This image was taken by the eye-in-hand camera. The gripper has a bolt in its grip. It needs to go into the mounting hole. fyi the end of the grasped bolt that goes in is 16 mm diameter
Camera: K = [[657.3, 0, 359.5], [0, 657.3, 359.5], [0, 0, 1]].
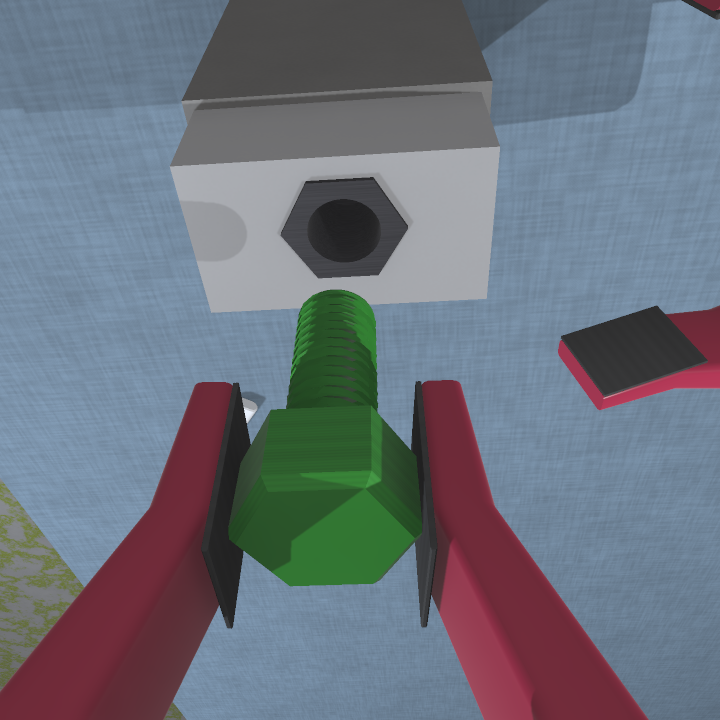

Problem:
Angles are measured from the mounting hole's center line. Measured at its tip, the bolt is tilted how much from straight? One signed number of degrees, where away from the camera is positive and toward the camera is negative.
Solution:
+5°
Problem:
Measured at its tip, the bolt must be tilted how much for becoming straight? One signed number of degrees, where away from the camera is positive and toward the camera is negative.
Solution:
-5°
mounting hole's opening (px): (344, 232)
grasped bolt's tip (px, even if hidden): (336, 320)
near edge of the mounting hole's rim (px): (345, 199)
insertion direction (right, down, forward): [0.00, -0.69, 0.72]
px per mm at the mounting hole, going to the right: 4.2
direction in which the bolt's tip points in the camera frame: [0.01, -0.63, 0.78]
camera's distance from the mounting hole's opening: 15.8 cm
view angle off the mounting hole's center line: 33°
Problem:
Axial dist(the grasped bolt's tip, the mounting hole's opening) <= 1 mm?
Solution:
no
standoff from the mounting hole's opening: 32.2 mm
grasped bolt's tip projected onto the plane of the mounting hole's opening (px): (340, 232)
